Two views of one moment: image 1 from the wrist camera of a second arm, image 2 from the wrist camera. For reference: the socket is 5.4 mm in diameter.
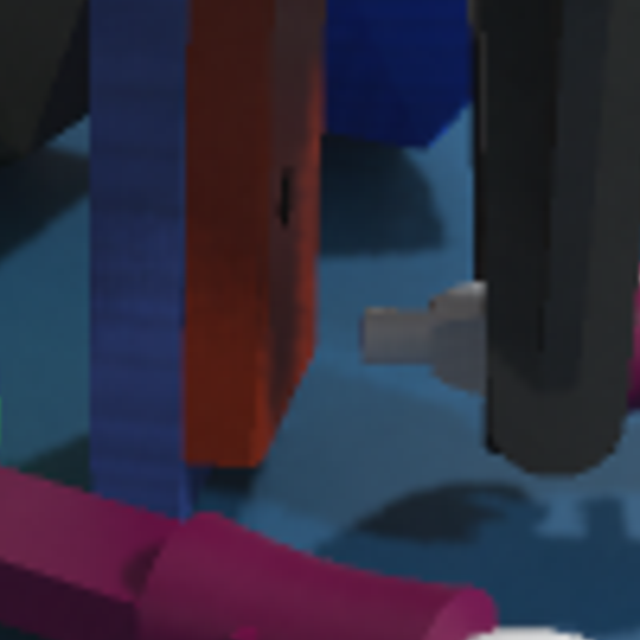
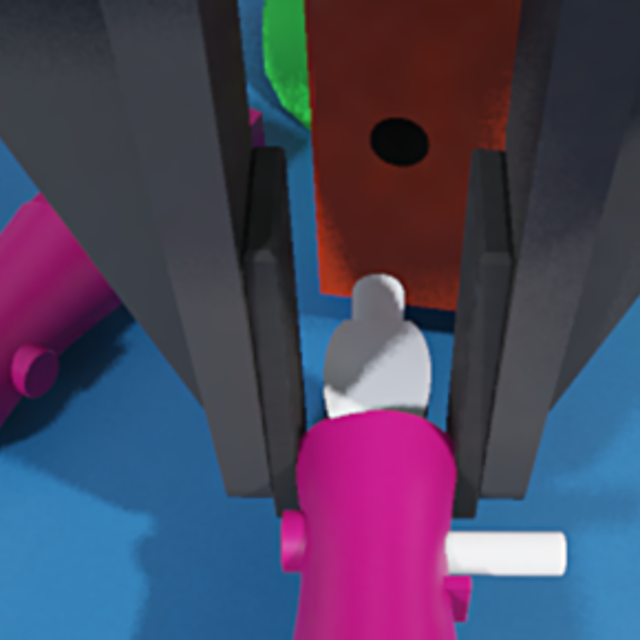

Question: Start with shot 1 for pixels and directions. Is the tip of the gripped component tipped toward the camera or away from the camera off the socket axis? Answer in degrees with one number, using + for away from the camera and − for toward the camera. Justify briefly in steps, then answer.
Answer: If it were straight, the gripped component would be seen about 82° from end-on
It's seen about 90° from end-on
Its back end leans 90 - 82 = 8° away from the camera, so its tip points toward the camera
Answer: -8
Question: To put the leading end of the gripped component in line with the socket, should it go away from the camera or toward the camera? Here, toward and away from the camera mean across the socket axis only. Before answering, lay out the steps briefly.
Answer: Shot 1: tip at [363, 336], socket at [285, 197]
Shot 2: tip at [377, 291], socket at [399, 142]
Let g be the gap along the axis, d the offset away from shot 1's camera, and s the offset downward in shot 1
s ≈ 11.0 mm
In shot 1 it looks 7.3 mm out along the axis: 0.99 g + 0.16 d = 7.3
In shot 2 it looks 1.0 mm across the axis (right is positive): 0.98 d - 0.2 s = 1.0
Solving: g = 6.8 mm, d = 3.3 mm
Answer: Toward
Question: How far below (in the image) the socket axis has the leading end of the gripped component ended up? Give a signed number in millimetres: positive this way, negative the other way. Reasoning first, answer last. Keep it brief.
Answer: Tip at [363, 336], socket at [285, 197]
Gap along the axis ≈ 6.9 mm
Pushed straight in, it lands at [281, 329]
Its miss has a component of 131.9 px down in the image
Scale that way ≈ 12.0 px/mm
Offset = 131.9 / 12.0 = 11.0 mm
Answer: 11.0
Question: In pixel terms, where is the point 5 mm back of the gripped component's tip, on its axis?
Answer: [423, 337]
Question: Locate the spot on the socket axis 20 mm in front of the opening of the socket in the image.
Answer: [526, 216]
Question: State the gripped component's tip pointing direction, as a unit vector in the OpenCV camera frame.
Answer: [-1.00, -0.01, -0.04]
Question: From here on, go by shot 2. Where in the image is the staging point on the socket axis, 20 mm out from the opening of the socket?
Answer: [360, 315]
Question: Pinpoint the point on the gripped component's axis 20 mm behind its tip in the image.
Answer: [376, 468]
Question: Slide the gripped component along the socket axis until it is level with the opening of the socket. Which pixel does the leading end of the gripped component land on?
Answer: [389, 238]
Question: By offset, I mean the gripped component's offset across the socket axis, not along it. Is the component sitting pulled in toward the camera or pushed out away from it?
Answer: Pushed out away from the camera, 11.4 mm.
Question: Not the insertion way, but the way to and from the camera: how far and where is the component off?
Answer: 11.4 mm too far from the camera
